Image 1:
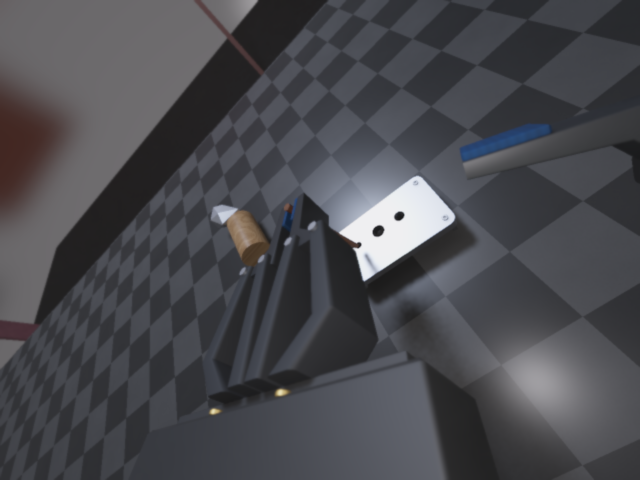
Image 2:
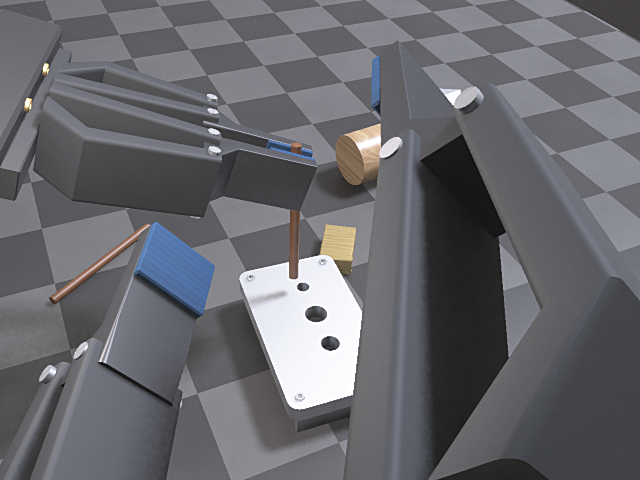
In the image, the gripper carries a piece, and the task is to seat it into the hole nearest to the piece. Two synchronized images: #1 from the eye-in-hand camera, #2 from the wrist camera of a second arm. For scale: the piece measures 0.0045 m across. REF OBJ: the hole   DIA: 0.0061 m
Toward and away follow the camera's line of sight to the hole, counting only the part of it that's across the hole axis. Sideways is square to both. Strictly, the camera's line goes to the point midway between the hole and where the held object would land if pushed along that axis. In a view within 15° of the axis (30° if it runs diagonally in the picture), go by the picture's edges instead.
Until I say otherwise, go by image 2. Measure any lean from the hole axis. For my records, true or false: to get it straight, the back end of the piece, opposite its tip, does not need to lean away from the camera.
True
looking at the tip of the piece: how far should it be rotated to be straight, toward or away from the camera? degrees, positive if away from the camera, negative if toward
+6°
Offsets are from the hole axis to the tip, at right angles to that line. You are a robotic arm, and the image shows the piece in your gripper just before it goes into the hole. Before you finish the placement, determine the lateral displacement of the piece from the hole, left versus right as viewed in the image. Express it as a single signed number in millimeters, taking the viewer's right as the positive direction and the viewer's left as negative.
-4.6 mm
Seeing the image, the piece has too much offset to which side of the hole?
The left
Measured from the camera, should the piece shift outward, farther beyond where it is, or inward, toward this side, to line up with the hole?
Outward
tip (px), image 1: (355, 245)
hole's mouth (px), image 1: (358, 245)
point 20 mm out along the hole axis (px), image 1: (345, 235)
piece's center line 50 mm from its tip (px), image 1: (309, 219)
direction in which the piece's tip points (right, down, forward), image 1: [0.65, 0.33, 0.68]
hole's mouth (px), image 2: (302, 286)
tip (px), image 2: (293, 276)
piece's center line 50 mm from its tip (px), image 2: (295, 184)
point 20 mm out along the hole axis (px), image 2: (304, 256)
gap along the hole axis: 8.6 mm
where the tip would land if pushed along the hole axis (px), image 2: (293, 289)
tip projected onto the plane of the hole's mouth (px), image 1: (361, 249)
